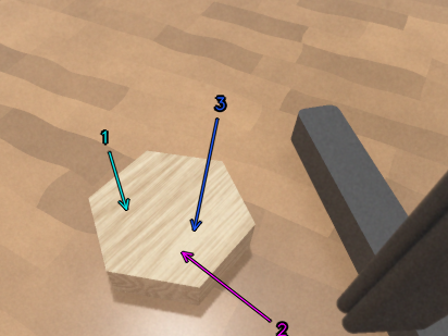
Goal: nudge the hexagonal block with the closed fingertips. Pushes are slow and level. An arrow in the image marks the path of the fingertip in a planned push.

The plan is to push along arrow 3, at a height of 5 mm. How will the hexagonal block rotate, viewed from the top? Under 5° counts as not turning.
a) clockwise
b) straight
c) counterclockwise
a
